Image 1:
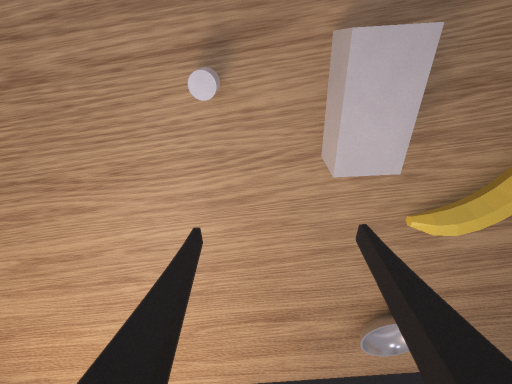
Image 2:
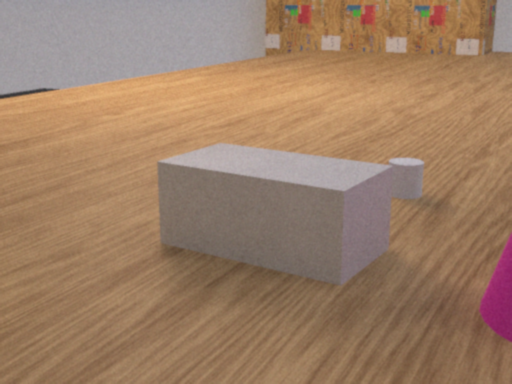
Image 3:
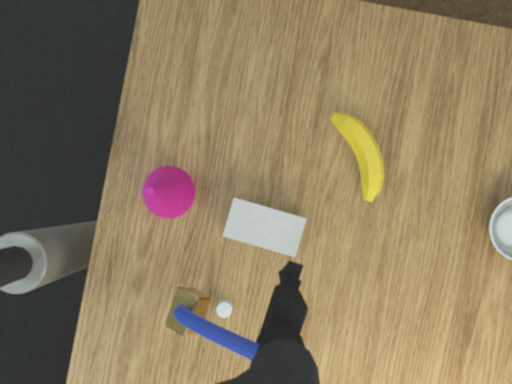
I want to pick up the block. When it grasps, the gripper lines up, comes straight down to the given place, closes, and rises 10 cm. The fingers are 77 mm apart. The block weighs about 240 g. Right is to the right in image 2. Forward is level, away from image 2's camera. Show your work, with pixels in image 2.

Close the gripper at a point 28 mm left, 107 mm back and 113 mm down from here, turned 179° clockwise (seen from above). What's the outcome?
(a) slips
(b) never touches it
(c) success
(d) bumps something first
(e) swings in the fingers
Open fingertips: (203, 240) and (291, 200)
Their height above the table: 22 mm
Way in: a finger hits the block at (284, 157).
Answer: d
